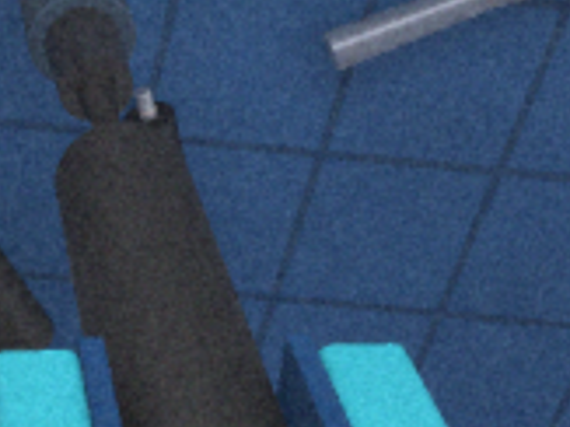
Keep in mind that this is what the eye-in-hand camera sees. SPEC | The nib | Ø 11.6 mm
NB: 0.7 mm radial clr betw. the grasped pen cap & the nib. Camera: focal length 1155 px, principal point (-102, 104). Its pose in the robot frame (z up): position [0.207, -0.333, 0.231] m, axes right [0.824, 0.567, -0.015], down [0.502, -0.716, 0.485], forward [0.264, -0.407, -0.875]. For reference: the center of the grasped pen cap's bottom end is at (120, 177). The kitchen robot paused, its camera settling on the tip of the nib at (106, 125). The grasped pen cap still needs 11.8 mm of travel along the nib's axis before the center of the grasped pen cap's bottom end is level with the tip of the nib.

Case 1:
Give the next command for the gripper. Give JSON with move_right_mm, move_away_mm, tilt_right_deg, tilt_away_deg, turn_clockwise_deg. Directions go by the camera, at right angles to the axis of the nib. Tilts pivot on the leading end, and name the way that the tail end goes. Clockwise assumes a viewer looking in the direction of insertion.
{"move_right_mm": 0.1, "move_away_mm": -0.5, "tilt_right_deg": 0, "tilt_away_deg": 0, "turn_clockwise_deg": 0}

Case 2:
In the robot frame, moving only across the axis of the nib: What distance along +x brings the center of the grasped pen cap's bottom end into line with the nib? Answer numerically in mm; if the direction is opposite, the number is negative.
-0.3

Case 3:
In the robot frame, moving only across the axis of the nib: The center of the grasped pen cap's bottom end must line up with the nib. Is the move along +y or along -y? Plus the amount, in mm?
0.4 mm +y

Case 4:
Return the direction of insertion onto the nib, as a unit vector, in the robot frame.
[0.00, 0.00, -1.00]

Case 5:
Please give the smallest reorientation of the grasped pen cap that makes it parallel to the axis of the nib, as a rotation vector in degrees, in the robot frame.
[0, 0, 0]

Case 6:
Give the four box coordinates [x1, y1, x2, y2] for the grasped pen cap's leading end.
[54, 120, 186, 231]

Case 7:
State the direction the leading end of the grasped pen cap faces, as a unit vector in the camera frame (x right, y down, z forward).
[0.01, -0.48, 0.87]

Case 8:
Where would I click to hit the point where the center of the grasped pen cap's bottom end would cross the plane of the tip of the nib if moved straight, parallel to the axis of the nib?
(106, 128)

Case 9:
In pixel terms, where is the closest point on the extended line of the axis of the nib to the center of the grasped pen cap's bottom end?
(120, 173)

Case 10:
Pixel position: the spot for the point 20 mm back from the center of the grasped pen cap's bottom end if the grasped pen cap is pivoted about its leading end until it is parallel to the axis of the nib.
(148, 277)
